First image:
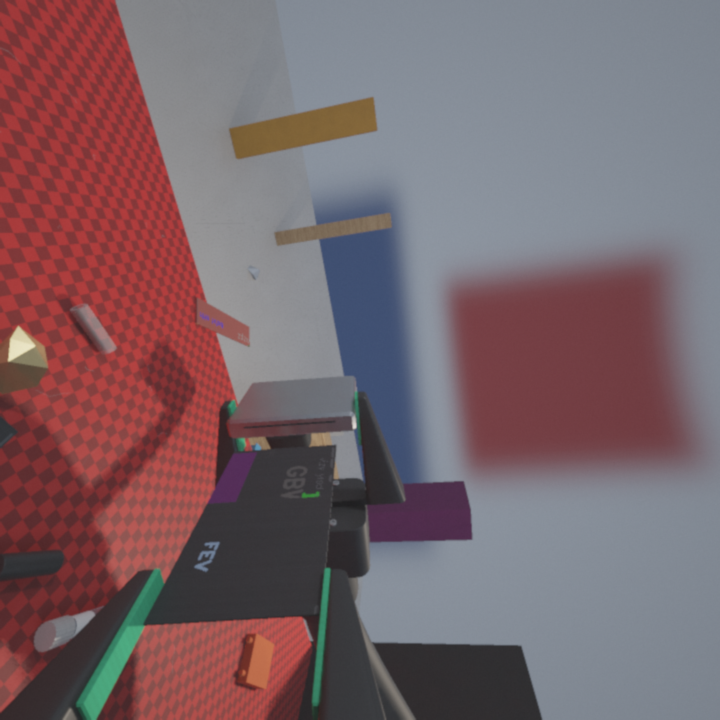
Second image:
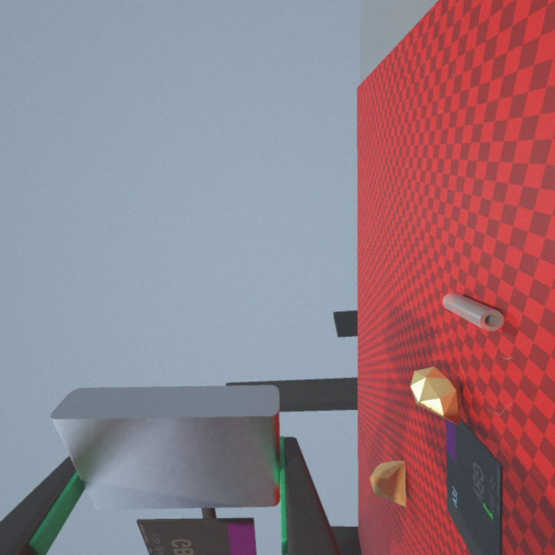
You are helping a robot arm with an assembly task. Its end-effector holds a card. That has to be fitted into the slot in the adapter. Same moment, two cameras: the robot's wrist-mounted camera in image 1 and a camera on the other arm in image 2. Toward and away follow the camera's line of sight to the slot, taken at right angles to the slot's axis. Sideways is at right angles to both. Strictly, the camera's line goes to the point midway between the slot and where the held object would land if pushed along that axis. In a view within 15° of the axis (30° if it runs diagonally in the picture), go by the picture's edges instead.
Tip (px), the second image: (195, 519)
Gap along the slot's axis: 22 mm
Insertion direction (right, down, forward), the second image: [-0.01, -0.92, -0.40]
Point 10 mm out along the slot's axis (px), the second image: (196, 501)
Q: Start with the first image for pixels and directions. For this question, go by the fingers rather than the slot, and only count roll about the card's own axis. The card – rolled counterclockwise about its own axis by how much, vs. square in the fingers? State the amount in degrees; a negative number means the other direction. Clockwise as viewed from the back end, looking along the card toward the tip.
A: 5
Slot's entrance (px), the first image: (289, 424)
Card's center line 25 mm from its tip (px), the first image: (275, 481)
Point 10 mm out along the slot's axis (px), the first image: (286, 434)
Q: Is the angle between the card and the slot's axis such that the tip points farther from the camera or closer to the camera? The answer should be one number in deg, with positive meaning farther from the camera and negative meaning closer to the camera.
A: 0
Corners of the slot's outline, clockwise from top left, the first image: (244, 426), (333, 420), (334, 422), (245, 428)
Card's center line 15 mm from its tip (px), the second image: (199, 536)
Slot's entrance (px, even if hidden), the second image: (193, 487)
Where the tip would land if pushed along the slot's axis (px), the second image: (188, 490)
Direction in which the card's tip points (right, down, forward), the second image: [-0.01, -0.92, -0.40]
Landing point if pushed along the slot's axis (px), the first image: (292, 425)
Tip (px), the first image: (285, 448)
